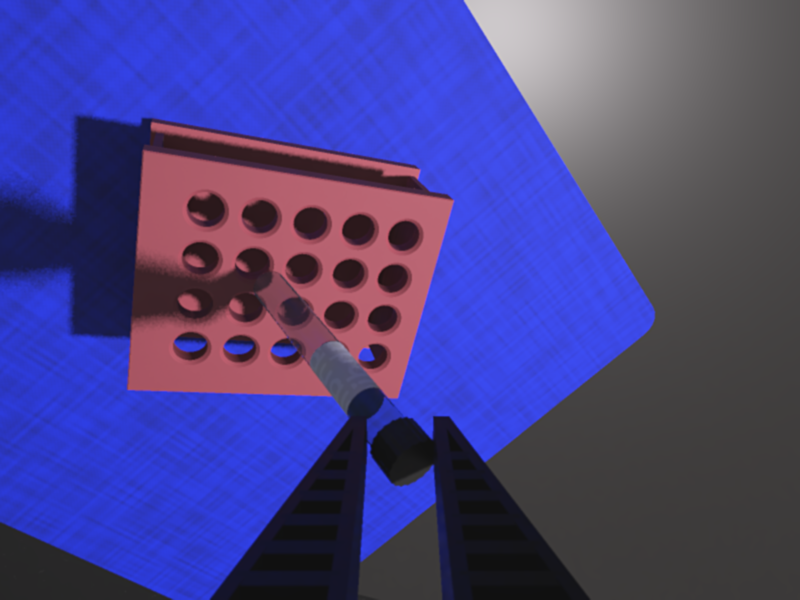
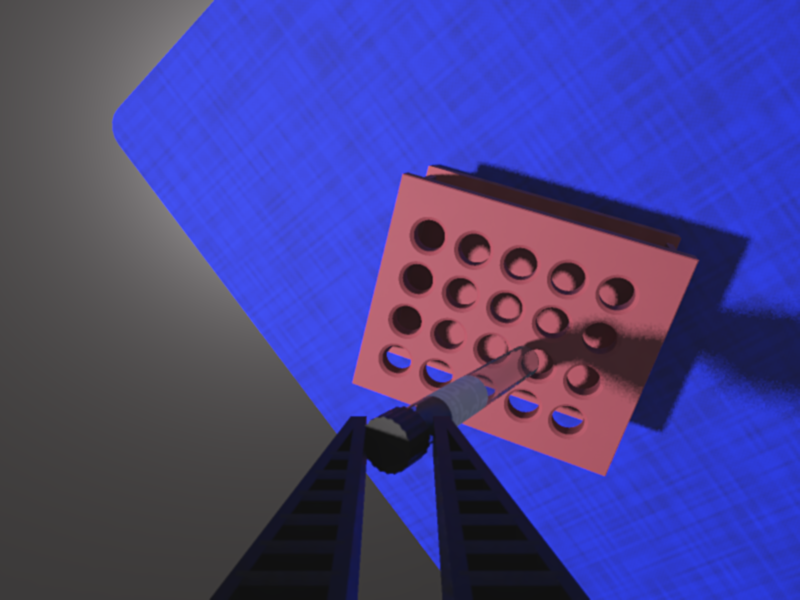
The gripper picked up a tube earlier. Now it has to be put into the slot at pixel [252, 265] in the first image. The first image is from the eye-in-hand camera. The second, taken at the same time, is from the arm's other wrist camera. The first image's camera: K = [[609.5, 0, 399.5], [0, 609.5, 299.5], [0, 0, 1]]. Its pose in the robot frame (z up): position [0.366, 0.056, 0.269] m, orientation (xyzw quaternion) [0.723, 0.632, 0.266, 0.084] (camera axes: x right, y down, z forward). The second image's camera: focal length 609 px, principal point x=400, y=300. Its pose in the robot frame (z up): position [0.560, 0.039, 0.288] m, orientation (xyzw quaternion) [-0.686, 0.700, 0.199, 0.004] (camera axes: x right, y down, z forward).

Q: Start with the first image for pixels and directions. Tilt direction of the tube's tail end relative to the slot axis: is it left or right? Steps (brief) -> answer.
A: Tip at x=268, y=284
50 mm back along its center line: x=329, y=359
If it were straight, that would be at x=284, y=356
The difference has a component of 44.1 px right
At about 3.26 px/mm, that's 44.1 / 3.26 = 13.5 mm
Its tail end leans asin(13.5 / 50) = 16° that way, so its tip points left
So: Right
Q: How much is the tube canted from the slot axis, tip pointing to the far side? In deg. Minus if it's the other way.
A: -7
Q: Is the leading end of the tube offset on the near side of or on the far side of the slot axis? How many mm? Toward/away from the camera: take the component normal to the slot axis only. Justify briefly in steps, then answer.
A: The first image: tip at x=268, y=284, slot at x=252, y=265
The second image: tip at x=524, y=360, slot at x=537, y=366
Let g be the gap along the axis, d the offset away from the first image's camera, and s the offset to the right in the first image
s ≈ 4.2 mm
In the first image it looks 8.1 mm out along the axis: 0.41 g + 0.91 d - 0.02 s = 8.1
In the second image it looks -1.1 mm out along the axis: 0.38 g - 0.91 d + 0.16 s = -1.1
Solving: g = 8.1 mm, d = 5.3 mm
So: Far side, 5.3 mm
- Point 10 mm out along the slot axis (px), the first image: x=255, y=276
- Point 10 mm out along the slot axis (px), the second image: x=535, y=375
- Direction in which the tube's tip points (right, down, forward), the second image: [0.53, -0.14, 0.83]
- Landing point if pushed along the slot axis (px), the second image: x=526, y=353
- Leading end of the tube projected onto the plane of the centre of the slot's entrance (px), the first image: x=266, y=275
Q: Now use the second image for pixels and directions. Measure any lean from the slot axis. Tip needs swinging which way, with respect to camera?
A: Toward the camera.
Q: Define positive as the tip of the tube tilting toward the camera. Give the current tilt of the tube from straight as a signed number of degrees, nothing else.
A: -4
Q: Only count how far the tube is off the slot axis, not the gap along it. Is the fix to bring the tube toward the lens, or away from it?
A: Away from the lens, 4.4 mm.
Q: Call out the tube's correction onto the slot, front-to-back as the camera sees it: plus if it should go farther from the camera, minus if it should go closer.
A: +4.4 mm
